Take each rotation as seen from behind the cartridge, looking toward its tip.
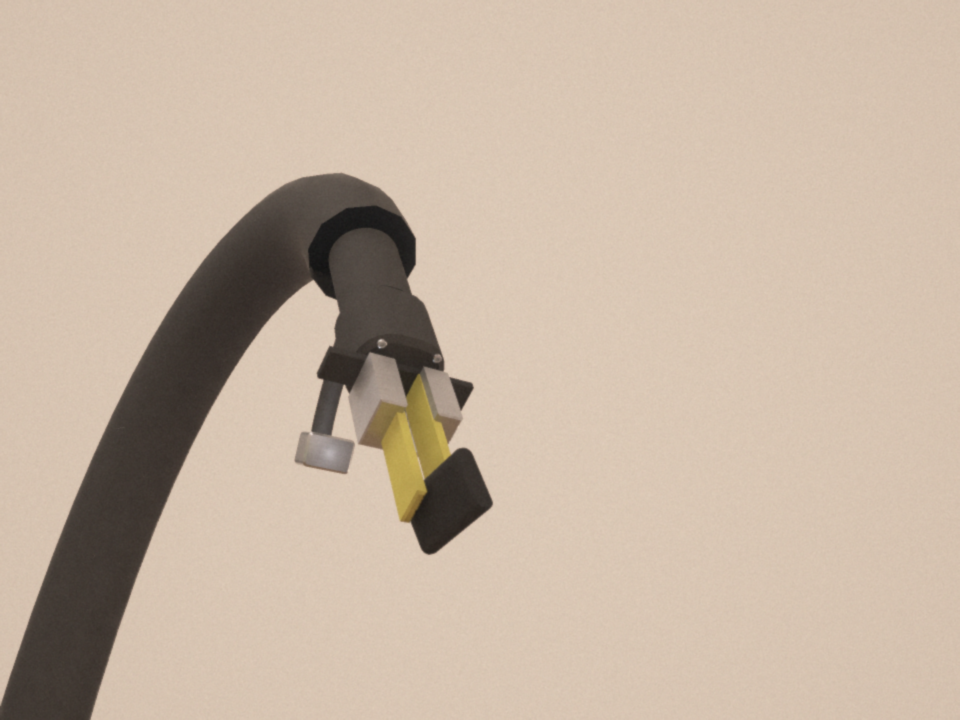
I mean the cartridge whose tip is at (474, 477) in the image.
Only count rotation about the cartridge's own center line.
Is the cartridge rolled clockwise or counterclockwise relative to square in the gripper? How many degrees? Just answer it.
Clockwise, 22.2°
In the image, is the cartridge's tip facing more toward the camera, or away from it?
Toward
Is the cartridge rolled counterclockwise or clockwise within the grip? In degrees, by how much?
Clockwise, 22.2°
